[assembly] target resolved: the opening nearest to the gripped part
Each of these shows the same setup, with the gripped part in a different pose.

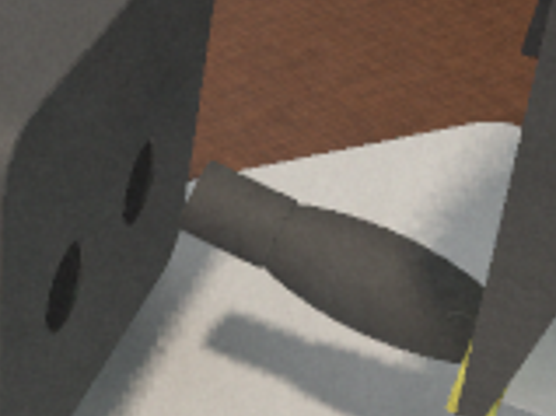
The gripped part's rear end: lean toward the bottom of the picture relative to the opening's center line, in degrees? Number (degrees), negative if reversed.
+10
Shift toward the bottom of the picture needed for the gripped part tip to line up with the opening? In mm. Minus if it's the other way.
+0.5

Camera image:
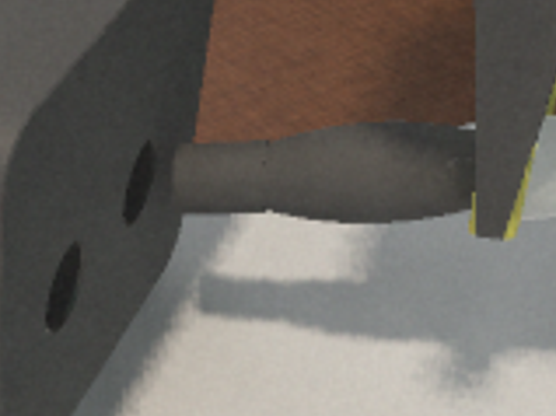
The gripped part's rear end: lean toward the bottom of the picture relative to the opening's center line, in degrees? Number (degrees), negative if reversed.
-16
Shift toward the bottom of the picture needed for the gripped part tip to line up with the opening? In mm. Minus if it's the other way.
+2.2
